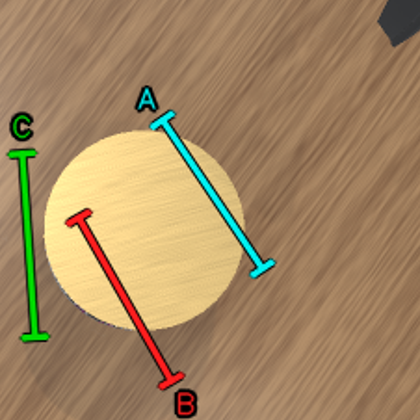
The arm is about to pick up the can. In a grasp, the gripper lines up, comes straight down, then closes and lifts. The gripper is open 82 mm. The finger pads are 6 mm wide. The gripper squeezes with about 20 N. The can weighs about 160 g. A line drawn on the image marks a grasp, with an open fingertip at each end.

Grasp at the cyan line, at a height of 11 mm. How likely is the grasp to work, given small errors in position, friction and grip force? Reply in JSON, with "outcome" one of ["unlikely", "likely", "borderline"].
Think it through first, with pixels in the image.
Open fingertips: [162, 120] and [262, 268]
Way in: clear.
The fingers overlap it by 24 mm from their tips.
They meet a corner or a slope.
That's too steep for friction to hold.
Answer: {"outcome": "unlikely"}
